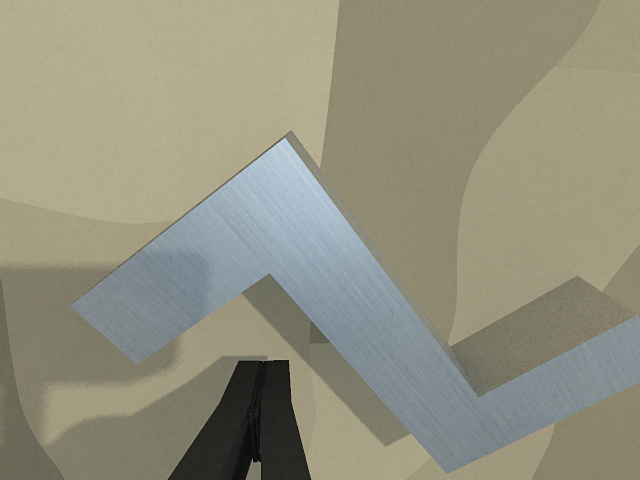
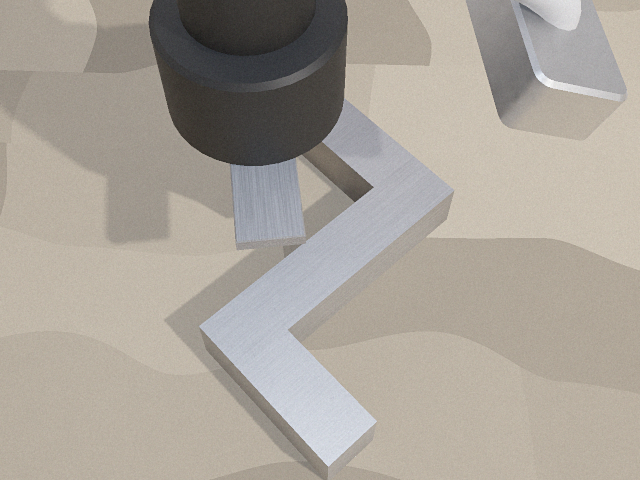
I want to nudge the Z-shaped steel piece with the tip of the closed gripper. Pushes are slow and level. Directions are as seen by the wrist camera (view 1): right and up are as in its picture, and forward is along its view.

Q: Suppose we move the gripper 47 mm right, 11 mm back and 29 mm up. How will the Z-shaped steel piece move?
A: It slides along with almost no turn.
